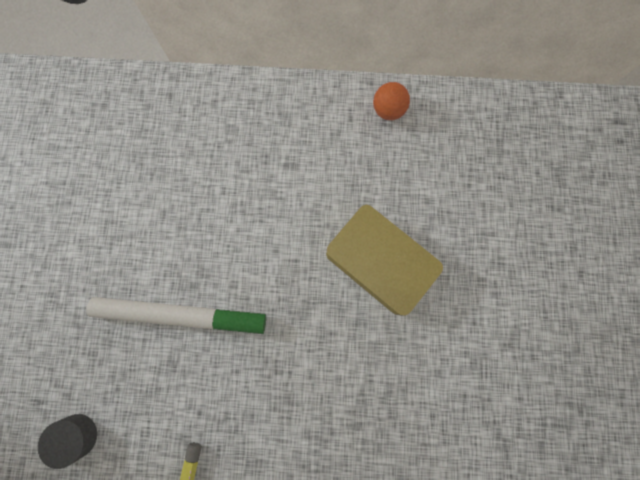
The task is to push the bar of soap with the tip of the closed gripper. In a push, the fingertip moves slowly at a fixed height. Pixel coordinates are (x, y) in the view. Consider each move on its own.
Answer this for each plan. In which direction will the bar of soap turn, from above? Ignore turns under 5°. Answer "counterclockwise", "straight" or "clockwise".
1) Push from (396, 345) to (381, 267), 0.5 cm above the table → counterclockwise
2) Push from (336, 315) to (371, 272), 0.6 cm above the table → straight
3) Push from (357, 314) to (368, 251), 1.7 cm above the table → clockwise
